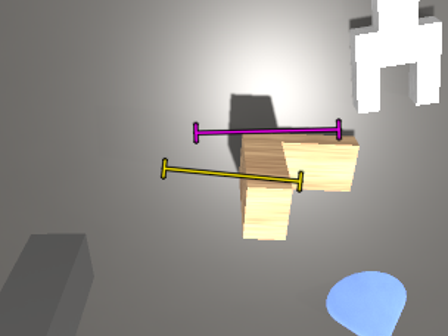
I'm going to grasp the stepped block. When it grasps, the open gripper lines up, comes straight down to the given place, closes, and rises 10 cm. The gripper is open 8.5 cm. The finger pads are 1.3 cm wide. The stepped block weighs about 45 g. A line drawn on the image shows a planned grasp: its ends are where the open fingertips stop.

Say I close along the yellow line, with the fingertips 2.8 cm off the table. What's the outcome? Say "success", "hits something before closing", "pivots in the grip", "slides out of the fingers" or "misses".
success
